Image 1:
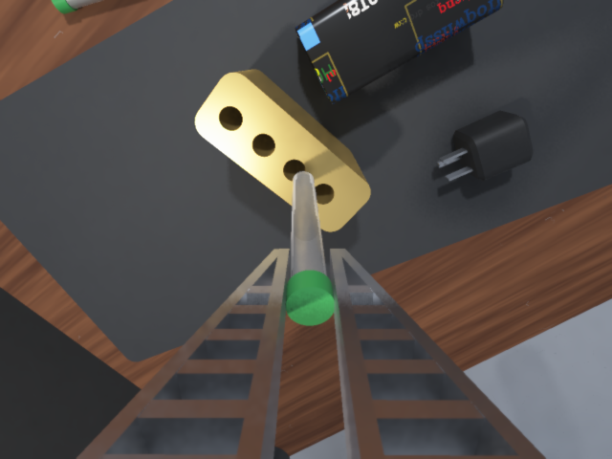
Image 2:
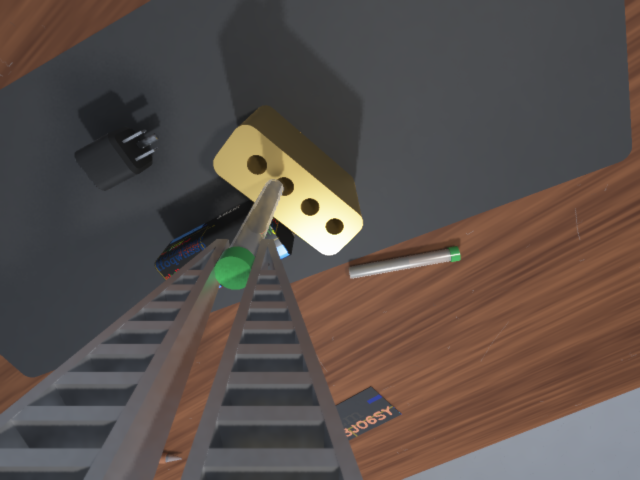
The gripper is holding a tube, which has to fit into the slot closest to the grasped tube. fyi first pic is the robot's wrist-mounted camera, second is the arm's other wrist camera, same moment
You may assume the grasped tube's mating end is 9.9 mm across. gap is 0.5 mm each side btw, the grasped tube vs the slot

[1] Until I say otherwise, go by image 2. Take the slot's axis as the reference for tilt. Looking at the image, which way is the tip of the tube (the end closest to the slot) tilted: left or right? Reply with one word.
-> right
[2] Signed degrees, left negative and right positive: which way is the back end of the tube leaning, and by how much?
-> -2°
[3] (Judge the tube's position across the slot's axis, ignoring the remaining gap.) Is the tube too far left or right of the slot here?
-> left
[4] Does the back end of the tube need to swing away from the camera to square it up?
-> Yes
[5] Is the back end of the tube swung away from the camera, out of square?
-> No
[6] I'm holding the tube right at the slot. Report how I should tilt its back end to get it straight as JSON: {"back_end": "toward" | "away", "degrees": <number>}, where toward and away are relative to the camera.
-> {"back_end": "away", "degrees": 2}
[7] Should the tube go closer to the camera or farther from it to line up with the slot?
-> Farther
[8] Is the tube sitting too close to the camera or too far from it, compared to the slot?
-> Too close
